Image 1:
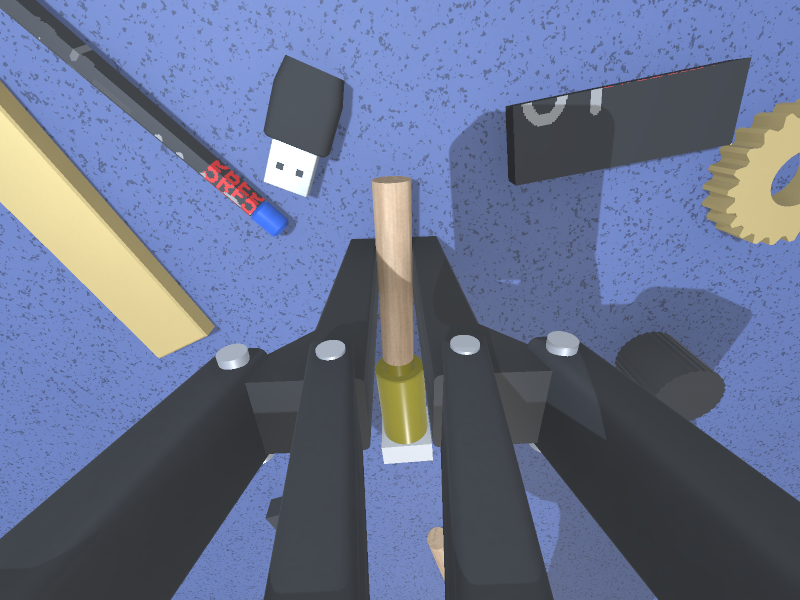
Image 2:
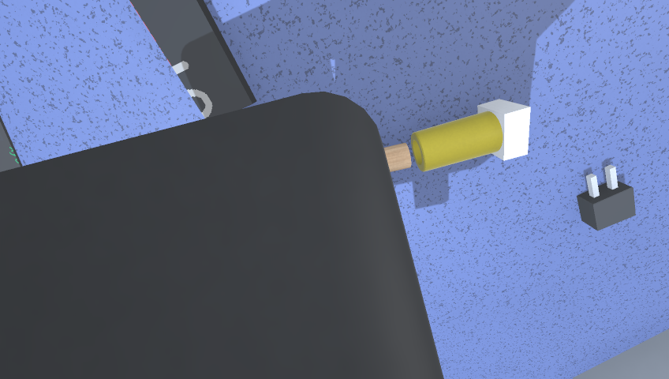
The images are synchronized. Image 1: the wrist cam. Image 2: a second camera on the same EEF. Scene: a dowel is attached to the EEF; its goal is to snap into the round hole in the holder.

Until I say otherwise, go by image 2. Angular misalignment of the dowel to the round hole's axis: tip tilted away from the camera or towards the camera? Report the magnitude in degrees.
away, 1 degree
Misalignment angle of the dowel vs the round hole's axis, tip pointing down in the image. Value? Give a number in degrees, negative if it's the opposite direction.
3
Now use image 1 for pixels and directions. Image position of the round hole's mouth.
(399, 365)
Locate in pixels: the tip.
(398, 356)
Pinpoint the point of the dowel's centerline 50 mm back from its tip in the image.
(392, 210)
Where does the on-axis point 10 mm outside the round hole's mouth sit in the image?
(396, 342)
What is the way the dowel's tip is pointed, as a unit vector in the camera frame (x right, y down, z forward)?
[0.03, 0.88, 0.47]
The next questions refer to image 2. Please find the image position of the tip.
(407, 155)
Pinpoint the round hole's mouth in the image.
(417, 152)
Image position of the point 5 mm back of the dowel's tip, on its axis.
(395, 157)
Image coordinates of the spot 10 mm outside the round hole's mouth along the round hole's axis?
(393, 159)
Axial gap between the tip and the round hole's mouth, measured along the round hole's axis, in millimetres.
4.0 mm
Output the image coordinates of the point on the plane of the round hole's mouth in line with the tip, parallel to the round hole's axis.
(417, 152)
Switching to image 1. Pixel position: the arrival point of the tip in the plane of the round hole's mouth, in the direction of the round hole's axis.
(399, 365)
